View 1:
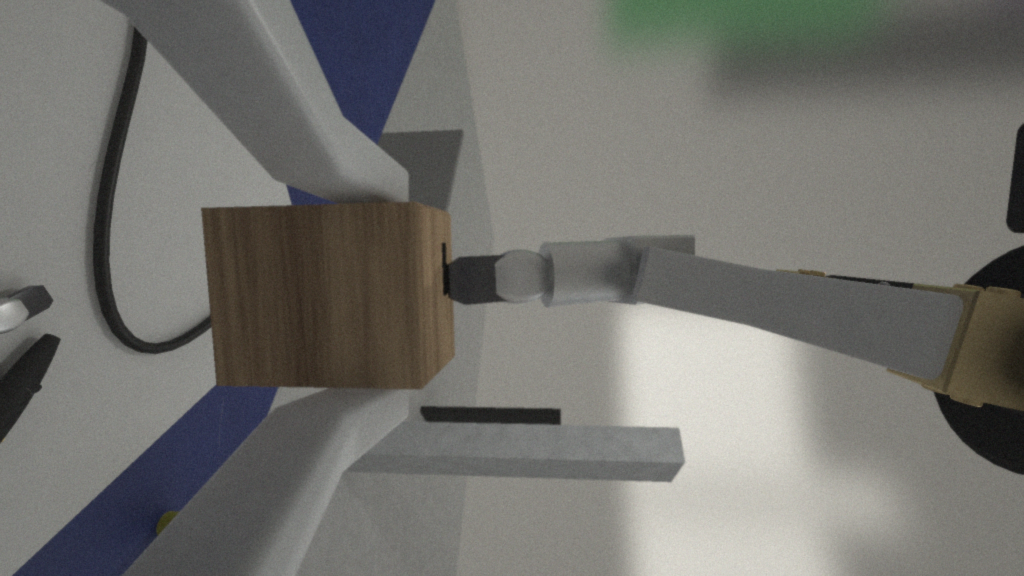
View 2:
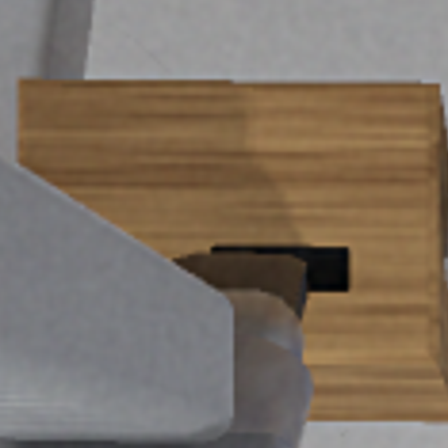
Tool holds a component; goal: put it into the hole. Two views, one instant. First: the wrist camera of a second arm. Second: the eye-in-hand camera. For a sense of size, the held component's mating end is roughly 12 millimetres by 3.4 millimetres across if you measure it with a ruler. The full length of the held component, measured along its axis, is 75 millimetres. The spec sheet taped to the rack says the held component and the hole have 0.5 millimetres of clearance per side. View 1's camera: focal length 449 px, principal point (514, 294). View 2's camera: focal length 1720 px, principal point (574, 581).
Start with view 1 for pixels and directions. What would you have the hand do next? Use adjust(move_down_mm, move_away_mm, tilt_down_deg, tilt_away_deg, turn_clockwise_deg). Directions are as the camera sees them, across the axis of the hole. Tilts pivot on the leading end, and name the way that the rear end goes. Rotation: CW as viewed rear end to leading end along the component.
adjust(-3.1, -0.1, 3, -31, -1)

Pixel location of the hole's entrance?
(444, 269)

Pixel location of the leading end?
(448, 281)

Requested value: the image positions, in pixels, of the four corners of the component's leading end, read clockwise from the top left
(446, 264), (448, 264), (450, 298), (448, 298)

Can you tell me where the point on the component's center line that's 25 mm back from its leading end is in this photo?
(538, 275)

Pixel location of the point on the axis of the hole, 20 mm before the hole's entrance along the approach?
(525, 268)

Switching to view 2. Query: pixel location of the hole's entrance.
(280, 268)

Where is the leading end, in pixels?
(245, 265)

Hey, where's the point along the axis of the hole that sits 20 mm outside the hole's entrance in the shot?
(244, 218)

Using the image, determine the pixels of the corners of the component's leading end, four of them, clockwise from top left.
(199, 251), (290, 254), (291, 278), (200, 276)

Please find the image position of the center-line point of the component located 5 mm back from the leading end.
(238, 284)

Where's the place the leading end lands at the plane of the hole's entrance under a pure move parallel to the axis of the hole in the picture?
(247, 267)

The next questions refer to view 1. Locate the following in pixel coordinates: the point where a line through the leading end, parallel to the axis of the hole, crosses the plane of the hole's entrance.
(444, 281)

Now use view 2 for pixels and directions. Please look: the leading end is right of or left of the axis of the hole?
left
